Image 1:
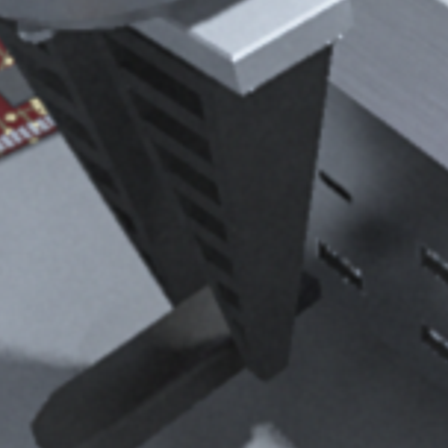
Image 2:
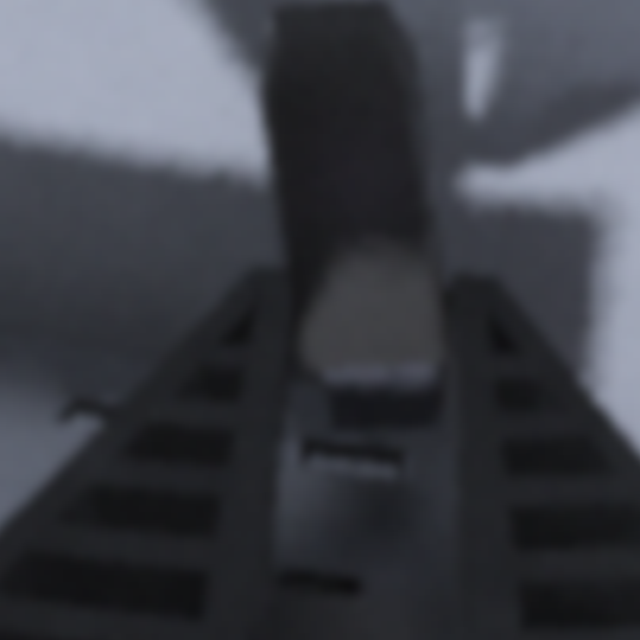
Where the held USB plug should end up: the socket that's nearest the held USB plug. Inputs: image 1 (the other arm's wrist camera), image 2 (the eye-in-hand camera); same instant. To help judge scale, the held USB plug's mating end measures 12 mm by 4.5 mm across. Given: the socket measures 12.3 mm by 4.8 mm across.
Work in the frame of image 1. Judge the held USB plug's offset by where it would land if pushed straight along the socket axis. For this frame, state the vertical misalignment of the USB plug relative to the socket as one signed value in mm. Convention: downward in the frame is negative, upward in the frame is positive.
+2.8 mm
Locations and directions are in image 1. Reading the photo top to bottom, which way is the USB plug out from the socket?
Toward the top
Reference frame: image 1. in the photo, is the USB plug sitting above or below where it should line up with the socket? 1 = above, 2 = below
1
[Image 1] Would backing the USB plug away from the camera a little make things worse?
Yes
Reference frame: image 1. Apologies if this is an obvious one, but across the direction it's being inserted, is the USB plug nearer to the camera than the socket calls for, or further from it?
further
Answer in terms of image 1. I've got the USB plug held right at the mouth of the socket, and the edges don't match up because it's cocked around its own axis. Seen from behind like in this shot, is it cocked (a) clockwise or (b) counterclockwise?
b
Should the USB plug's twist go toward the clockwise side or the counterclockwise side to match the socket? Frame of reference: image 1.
clockwise
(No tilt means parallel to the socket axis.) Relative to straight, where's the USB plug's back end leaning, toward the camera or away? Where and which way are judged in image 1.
It's leaning toward the camera.
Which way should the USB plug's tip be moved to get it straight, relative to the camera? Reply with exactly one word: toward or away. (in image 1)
toward
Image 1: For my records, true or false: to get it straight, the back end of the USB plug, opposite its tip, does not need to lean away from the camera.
False
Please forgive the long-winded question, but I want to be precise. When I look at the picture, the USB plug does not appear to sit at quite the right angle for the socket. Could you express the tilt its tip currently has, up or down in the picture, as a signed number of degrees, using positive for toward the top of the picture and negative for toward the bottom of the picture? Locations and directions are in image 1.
+3°
